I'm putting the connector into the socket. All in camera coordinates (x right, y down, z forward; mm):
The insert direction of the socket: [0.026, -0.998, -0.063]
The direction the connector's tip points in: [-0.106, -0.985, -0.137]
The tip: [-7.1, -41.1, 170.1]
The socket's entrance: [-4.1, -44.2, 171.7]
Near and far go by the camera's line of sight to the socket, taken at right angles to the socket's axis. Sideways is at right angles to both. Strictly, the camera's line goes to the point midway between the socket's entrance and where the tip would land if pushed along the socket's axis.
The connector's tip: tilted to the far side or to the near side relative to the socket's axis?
near side
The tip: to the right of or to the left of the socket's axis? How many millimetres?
left, 3.0 mm
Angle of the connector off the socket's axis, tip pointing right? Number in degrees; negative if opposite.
-8
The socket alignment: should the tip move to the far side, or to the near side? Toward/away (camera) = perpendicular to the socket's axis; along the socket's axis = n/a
far side
